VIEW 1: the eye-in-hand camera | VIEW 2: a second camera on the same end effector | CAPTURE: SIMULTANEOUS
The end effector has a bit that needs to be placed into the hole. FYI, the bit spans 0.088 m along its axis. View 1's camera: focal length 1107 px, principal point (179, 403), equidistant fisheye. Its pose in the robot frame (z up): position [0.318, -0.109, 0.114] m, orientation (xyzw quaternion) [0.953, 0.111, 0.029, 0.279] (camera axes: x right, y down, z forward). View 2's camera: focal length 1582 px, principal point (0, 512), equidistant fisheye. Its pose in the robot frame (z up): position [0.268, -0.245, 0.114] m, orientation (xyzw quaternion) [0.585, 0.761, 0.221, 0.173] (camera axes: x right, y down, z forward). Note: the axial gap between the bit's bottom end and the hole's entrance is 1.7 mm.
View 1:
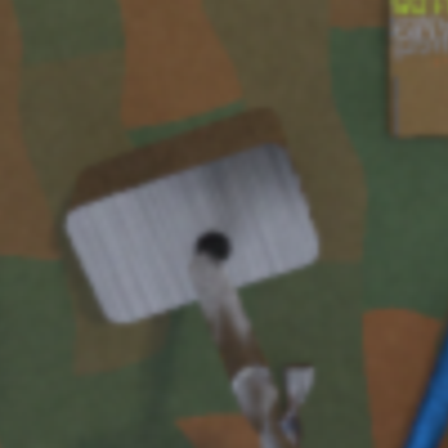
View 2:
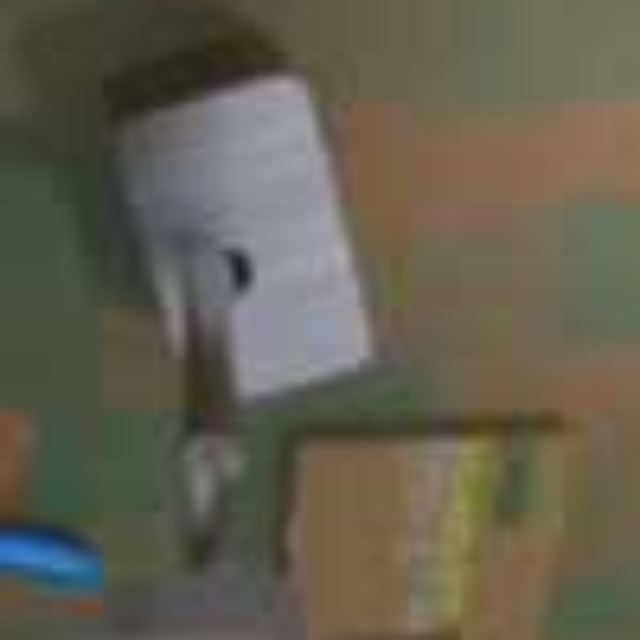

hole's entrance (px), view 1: (213, 248)
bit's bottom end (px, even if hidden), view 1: (204, 267)
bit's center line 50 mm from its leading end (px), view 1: (270, 424)
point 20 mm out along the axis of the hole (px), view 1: (215, 295)
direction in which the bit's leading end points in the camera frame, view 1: [-0.19, -0.59, 0.79]
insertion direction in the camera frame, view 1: [0.01, -0.54, 0.84]
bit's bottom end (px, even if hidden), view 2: (206, 266)
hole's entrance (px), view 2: (227, 273)
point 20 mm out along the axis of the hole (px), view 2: (246, 339)
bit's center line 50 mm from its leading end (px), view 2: (213, 528)
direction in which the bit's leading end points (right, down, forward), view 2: [0.08, -0.69, 0.72]
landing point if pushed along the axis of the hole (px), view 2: (205, 261)
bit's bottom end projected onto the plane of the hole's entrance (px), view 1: (204, 263)

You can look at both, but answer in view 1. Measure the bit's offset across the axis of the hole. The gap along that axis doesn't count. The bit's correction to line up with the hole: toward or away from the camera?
Toward

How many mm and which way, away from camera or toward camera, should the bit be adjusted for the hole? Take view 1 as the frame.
3 mm toward the camera.

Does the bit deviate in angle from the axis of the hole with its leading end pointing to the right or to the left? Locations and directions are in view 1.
left

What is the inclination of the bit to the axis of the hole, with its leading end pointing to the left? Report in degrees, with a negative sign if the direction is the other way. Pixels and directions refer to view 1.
10.9

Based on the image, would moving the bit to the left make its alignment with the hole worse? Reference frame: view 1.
Yes

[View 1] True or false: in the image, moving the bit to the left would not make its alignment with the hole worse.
False

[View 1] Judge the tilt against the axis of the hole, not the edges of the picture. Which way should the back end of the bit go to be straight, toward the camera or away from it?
Toward the camera, by 4.8°.
